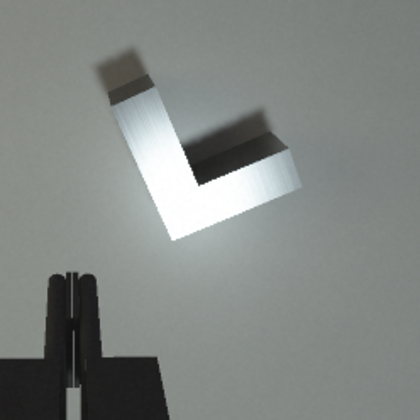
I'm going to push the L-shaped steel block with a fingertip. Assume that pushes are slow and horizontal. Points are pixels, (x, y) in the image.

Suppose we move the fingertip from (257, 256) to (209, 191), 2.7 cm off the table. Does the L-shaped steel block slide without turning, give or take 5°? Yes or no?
Yes
